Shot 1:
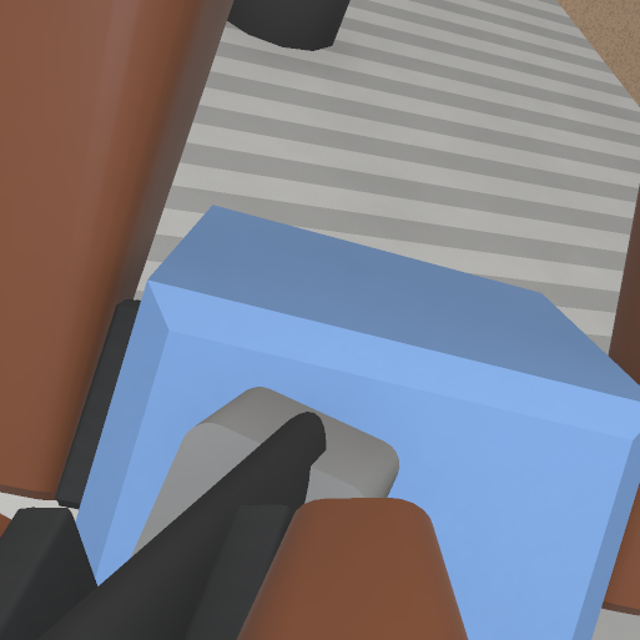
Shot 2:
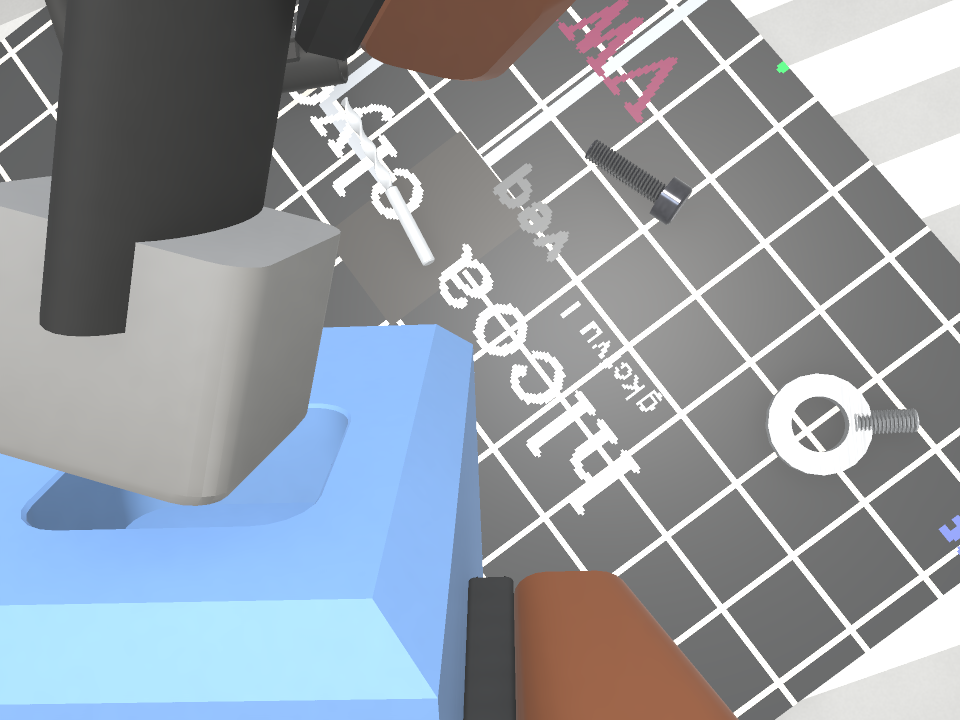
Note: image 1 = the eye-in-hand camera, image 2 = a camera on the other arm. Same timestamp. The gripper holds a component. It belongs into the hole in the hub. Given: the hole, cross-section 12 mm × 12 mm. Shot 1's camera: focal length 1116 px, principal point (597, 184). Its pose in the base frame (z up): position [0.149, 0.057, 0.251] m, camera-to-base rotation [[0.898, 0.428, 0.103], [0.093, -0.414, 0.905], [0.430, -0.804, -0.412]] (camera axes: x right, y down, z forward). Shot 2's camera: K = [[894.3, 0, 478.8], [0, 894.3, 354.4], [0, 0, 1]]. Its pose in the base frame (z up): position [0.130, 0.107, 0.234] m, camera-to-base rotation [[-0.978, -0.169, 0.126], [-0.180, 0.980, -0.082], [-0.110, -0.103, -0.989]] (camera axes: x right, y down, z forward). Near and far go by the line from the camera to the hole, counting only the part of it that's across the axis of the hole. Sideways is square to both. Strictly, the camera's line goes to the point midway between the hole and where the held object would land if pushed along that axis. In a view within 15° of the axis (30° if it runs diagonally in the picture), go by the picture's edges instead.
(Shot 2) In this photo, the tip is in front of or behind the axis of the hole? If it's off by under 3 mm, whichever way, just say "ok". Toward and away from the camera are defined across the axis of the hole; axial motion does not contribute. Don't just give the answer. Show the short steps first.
Shot 2: tip at (145, 425), hole at (202, 458)
Shot 1: tip at (294, 491), hole at (269, 533)
Let g be the gap along the axis, d the offset away from shot 2's camera, and s the offset to the right in shot 2
s ≈ -2.0 mm
In shot 2 it looks 1.7 mm out along the axis: 0.91 g + 0.41 d + 0.01 s = 1.7
In shot 1 it looks -2.5 mm out along the axis: 0.37 g + 0.91 d + 0.2 s = -2.5
Solving: g = 3.6 mm, d = -3.8 mm
So: In front
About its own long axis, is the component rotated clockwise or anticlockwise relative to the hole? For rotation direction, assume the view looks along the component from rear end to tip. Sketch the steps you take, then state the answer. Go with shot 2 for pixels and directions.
Across its tip, its midline runs from (29, 391) to (264, 458)
Matched to the hole, that would run from (19, 397) to (269, 452)
So it's rolled about 7° clockwise
So: Clockwise
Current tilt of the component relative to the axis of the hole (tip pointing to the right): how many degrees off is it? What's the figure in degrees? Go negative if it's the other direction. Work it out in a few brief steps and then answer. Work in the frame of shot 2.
Tip at (145, 425)
10 mm back along its center line: (177, 176)
If it were straight, that would be at (100, 170)
The difference has a component of 75.7 px to the right
At about 29.3 px/mm, that's 75.7 / 29.3 = 2.6 mm
Its rear end leans asin(2.6 / 10) = 15° that way, so its tip points to the left
So: -15
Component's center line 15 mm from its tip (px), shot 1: (199, 595)
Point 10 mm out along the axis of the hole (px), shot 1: (262, 605)
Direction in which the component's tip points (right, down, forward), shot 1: [0.02, -0.05, 1.00]
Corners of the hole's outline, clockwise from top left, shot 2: (3, 529), (124, 409), (354, 403), (306, 522)
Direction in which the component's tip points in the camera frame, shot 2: [-0.23, 0.93, 0.29]
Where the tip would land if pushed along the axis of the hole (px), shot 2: (159, 503)
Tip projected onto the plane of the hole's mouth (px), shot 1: (295, 471)
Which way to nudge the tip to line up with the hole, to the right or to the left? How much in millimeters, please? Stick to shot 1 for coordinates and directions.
Left, 1.2 mm
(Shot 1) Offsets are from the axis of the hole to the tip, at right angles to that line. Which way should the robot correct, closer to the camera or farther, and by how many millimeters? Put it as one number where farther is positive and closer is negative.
+4.0 mm
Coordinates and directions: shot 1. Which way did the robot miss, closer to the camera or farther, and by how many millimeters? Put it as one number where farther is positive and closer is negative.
-4.0 mm
